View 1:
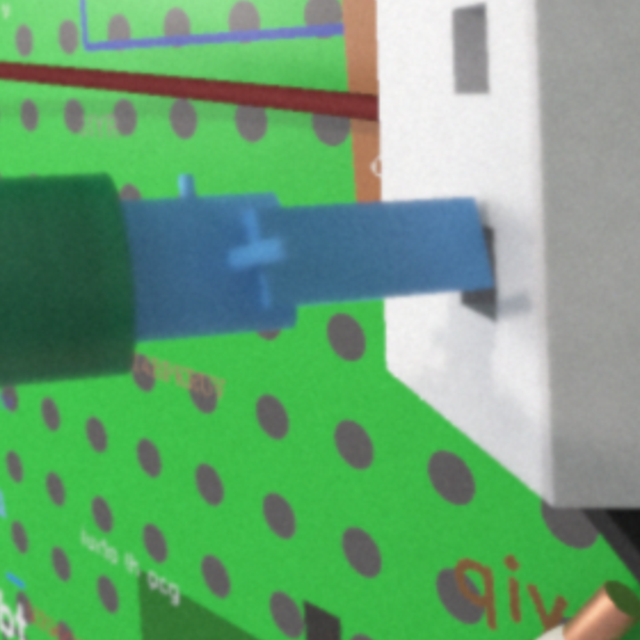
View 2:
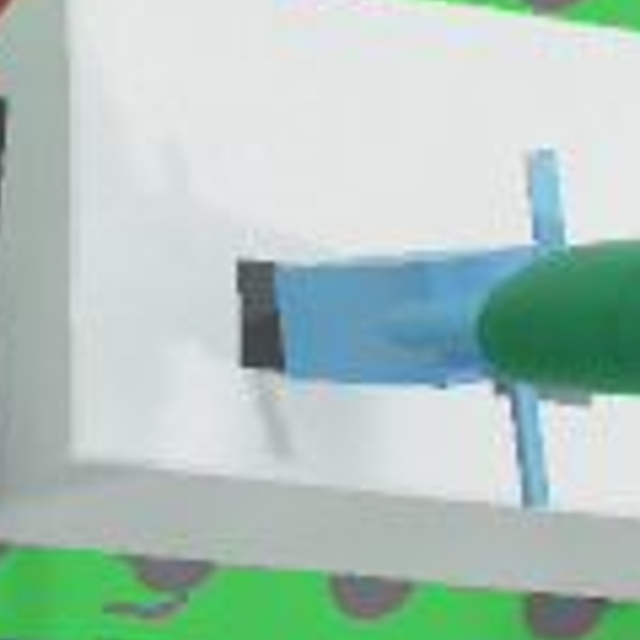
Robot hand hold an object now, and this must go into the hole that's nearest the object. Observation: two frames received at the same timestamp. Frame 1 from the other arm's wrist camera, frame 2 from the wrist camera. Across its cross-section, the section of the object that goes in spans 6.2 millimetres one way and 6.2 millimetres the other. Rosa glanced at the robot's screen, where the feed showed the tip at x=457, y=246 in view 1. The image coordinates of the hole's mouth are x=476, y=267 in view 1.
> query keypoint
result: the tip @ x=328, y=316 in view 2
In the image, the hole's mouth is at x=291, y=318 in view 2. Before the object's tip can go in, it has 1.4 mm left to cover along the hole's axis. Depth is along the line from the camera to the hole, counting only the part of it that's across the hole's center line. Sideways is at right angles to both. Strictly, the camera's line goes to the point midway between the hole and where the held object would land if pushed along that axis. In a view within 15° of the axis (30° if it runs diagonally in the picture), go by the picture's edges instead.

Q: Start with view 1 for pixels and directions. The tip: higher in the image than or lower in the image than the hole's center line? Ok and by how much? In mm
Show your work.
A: Tip at x=457, y=246, hole at x=476, y=267
Gap along the axis ≈ 1.4 mm
Pushed straight in, it lands at x=476, y=246
Its miss has a component of 21.8 px up in the image
Scale that way ≈ 14.47 px/mm
Offset = 21.8 / 14.47 = 1.5 mm
Answer: higher, 1.5 mm
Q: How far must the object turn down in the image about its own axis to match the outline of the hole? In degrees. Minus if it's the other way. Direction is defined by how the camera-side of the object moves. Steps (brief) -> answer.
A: Across its tip, its midline runs from x=448, y=202 to x=466, y=290
Matched to the hole, that would run from x=455, y=202 to x=459, y=290
So it's rolled about 14° up in the image
Answer: 14
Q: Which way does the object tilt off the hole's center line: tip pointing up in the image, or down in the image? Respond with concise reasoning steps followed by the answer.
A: Tip at x=457, y=246
30 mm back along its center line: x=51, y=275
If it were straight, that would be at x=34, y=248
The difference has a component of 26.6 px down in the image
At about 15.11 px/mm, that's 26.6 / 15.11 = 1.8 mm
Its back end leans asin(1.8 / 30) = 3° that way, so its tip points up in the image
Answer: up
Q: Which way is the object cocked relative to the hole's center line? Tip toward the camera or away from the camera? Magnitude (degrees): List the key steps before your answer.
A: If it were straight, the object would be seen about 69° from end-on
It's seen about 53° from end-on
Its back end leans 69 - 53 = 16° toward the camera, so its tip points away from the camera
Answer: away, 16°
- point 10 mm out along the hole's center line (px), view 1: x=334, y=268
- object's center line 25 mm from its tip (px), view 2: x=595, y=315
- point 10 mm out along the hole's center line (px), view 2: x=385, y=263
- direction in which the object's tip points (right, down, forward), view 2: [-0.23, -0.02, 0.97]
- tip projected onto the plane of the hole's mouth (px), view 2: x=316, y=323
